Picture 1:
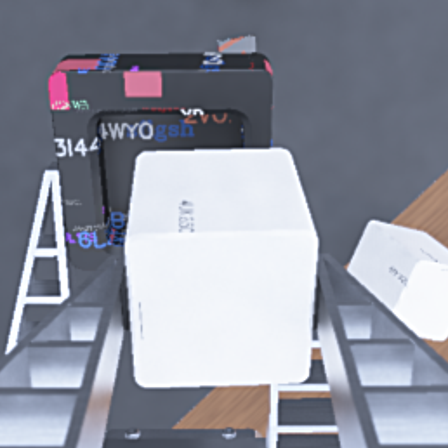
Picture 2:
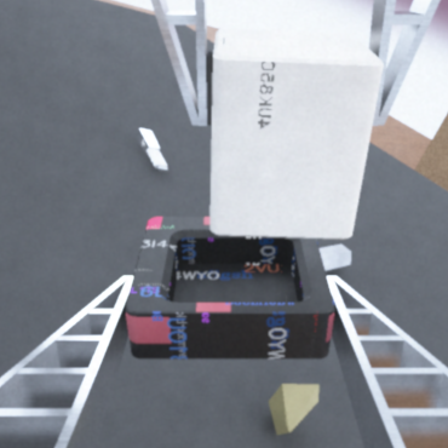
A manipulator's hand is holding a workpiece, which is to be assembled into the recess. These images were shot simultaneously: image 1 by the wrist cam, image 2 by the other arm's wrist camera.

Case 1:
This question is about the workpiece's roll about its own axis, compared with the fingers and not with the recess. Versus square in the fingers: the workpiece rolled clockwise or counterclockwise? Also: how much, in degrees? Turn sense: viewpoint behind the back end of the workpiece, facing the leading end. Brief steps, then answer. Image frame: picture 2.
Across its leading end, its midline runs from (214, 205) to (338, 209)
Square in the fingers, that would run from (214, 205) to (338, 209)
So it's rolled about 0°
Answer: 0 degrees

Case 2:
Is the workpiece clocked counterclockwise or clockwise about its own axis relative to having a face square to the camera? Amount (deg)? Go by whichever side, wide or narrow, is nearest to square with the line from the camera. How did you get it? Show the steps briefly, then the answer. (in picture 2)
Across its leading end, its midline runs from (214, 205) to (338, 209)
Square to the camera, that would run from (214, 202) to (339, 212)
So it's rolled about 6° counterclockwise
Answer: Counterclockwise, 6 degrees

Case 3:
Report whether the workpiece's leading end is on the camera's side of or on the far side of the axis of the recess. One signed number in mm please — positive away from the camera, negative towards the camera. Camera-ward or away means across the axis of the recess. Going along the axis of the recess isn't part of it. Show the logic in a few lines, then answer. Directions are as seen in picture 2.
Picture 2: leading end at (276, 207), recess at (235, 261)
Picture 1: leading end at (214, 218), recess at (171, 186)
Let g be the gap along the axis, d the offset away from picture 2's camera, and s the offset to the right in picture 2
s ≈ 11.4 mm
In picture 2 it looks 15.2 mm out along the axis: 0.86 g + 0.51 d - 0.02 s = 15.2
In picture 1 it looks 6.5 mm out along the axis: 0.41 g - 0.91 d - 0.09 s = 6.5
Solving: g = 18.0 mm, d = -0.1 mm
Answer: -0.1

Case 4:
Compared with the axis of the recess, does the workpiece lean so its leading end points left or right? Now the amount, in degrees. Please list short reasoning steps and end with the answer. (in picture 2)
Leading end at (276, 207)
30 mm back along its center line: (286, 97)
If it were straight, that would be at (282, 96)
The difference has a component of 4.5 px right
At about 4.05 px/mm, that's 4.5 / 4.05 = 1.1 mm
Its back end leans asin(1.1 / 30) = 2° that way, so its leading end points left
Answer: Left, 2 degrees
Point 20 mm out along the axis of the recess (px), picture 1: (167, 220)
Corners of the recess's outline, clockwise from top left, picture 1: (93, 117), (244, 116), (242, 248), (105, 249)
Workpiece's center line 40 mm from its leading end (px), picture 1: (221, 308)
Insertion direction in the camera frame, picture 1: [0.01, -0.51, 0.86]
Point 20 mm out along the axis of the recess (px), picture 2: (235, 200)
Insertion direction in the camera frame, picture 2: [0.00, 0.83, 0.56]
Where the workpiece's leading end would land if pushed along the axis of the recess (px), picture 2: (273, 263)
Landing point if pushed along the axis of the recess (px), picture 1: (214, 188)
